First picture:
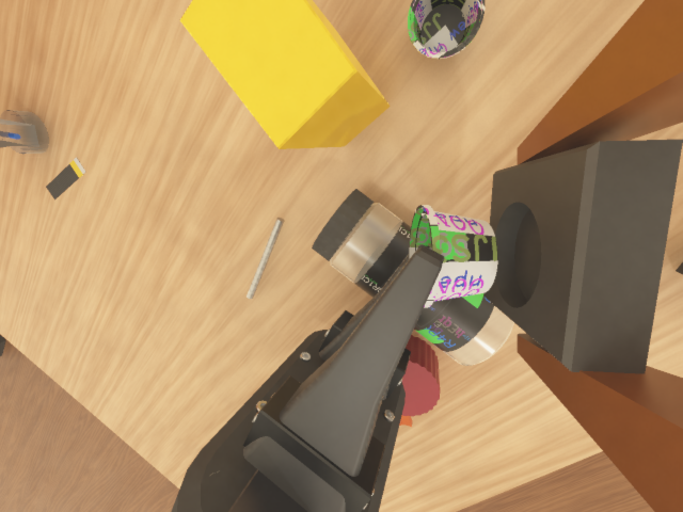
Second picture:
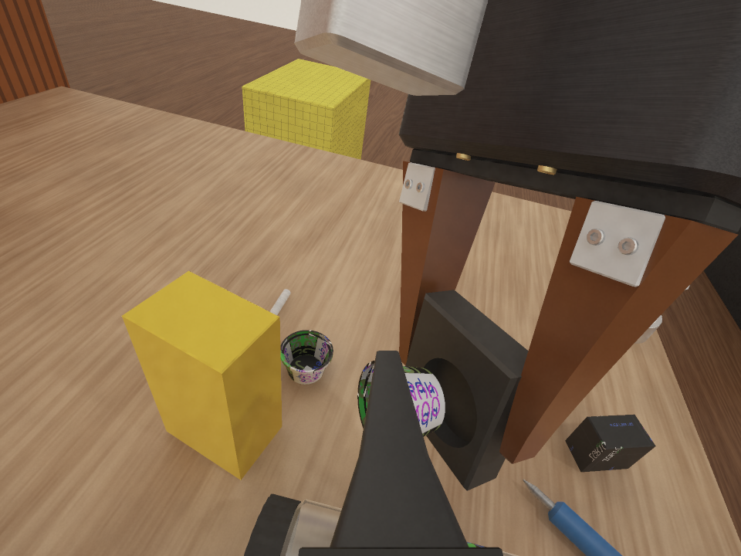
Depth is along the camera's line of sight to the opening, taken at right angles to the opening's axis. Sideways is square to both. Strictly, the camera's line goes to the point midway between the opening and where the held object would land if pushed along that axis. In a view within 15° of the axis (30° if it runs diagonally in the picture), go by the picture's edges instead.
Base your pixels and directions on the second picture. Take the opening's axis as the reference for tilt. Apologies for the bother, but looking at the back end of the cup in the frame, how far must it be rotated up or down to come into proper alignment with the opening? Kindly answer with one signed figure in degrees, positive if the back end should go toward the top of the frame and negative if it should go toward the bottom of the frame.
-3.2°
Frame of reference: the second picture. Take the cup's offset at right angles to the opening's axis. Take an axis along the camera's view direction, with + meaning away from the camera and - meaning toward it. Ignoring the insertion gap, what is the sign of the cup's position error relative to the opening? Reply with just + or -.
-
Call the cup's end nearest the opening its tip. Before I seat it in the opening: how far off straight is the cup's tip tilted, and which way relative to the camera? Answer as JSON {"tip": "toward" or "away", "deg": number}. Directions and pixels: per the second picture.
{"tip": "away", "deg": 4.1}
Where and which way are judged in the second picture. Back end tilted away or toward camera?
toward
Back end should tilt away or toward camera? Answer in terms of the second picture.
away
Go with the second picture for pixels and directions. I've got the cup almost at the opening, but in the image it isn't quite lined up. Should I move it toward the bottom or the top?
bottom
